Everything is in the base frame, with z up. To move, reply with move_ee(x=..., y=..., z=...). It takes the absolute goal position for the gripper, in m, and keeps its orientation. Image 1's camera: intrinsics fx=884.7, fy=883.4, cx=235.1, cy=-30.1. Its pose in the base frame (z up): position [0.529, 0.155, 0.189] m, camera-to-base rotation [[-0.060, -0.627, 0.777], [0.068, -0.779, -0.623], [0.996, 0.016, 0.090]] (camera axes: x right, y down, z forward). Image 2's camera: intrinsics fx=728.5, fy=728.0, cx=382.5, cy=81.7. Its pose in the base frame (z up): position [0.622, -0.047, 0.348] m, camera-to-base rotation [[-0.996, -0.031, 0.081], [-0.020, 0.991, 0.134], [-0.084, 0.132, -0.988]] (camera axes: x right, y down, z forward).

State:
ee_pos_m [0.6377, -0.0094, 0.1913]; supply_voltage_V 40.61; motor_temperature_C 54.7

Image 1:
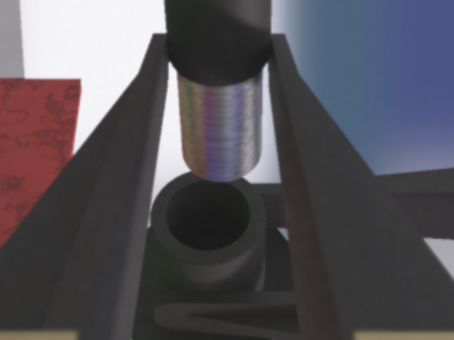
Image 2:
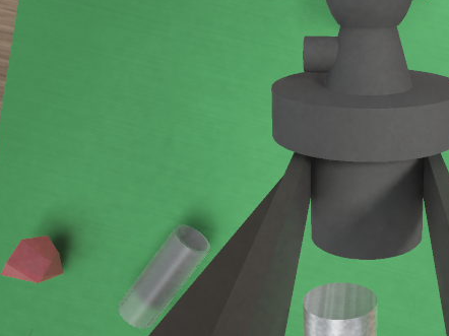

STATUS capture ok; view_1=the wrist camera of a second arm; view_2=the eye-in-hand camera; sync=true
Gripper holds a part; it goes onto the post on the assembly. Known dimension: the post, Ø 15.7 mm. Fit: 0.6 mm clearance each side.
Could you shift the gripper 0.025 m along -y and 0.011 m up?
move_ee(x=0.6377, y=-0.0344, z=0.2023)
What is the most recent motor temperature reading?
54.7 C
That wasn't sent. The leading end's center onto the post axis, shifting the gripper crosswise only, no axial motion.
move_ee(x=0.6429, y=-0.0092, z=0.1945)
